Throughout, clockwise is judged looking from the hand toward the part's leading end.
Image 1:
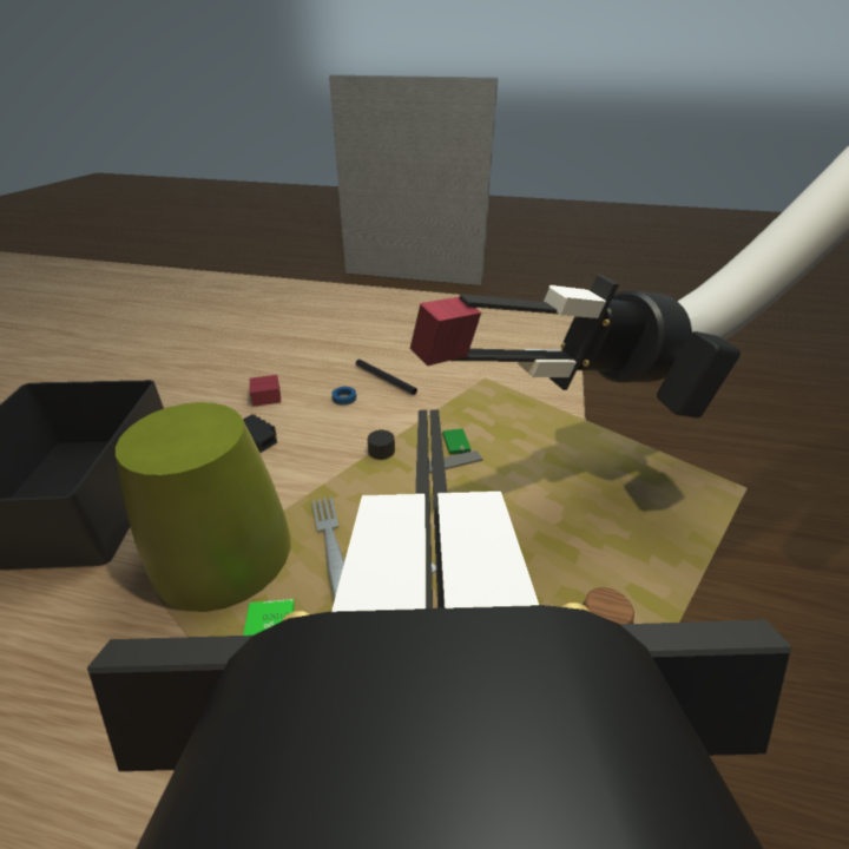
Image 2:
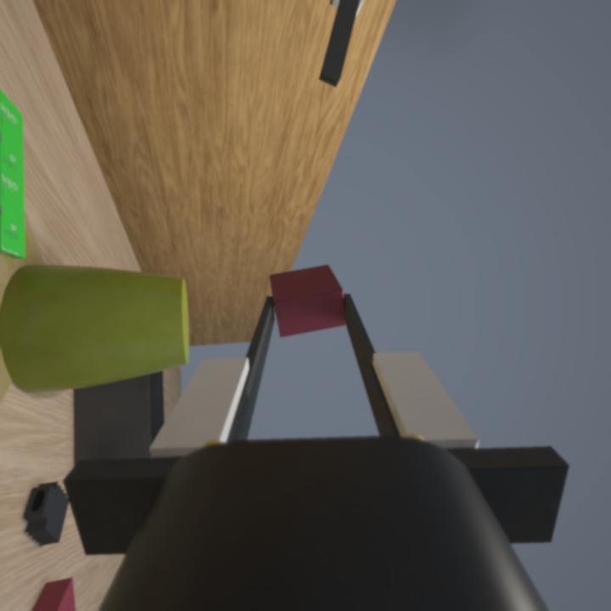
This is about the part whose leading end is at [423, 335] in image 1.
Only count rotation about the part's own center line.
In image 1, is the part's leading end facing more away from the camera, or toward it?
toward
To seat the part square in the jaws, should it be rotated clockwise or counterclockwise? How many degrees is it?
clockwise, 5.3 degrees
